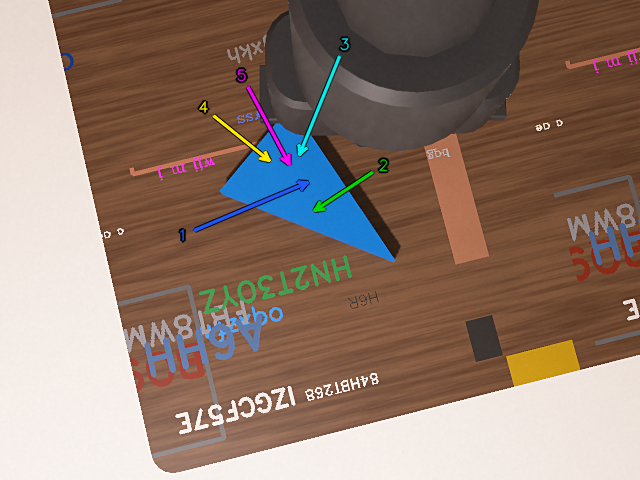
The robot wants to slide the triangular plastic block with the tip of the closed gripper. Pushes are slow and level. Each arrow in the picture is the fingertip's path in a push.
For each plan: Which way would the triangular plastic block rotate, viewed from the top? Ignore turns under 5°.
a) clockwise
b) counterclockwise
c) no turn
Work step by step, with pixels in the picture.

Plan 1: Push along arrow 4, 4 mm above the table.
Center of mass: [302, 187]
Path: [214, 116] to [269, 160]
The line of the push goes through the center of mass.
That leaves almost no lever to turn it.
Answer: c
